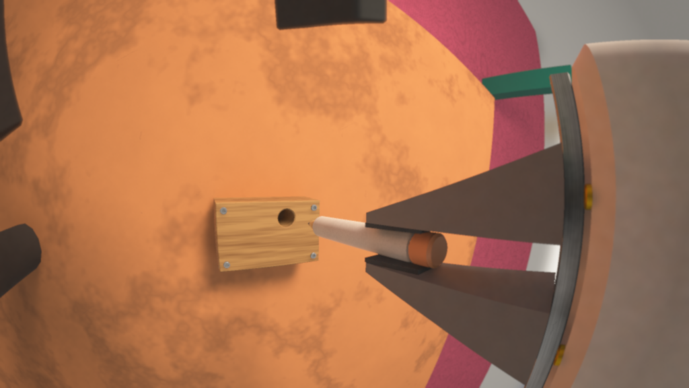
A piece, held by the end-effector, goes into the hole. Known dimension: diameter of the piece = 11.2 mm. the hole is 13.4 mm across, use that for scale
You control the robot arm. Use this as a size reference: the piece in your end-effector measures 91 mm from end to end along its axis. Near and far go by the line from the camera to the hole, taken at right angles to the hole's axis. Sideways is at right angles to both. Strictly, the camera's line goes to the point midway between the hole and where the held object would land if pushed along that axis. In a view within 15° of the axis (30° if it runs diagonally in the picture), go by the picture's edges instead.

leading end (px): (308, 223)

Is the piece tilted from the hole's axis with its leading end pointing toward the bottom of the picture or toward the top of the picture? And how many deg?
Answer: 5 degrees down

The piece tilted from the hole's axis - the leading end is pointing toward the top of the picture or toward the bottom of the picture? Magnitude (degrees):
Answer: 5 degrees down
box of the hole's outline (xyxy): [278, 209, 294, 227]
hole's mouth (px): (286, 218)
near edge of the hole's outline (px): (278, 214)
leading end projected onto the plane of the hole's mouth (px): (286, 212)
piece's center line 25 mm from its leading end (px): (329, 228)
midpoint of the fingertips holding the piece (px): (377, 239)
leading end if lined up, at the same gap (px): (308, 229)
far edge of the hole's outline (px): (293, 221)
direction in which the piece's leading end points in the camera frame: [-0.55, 0.00, 0.83]
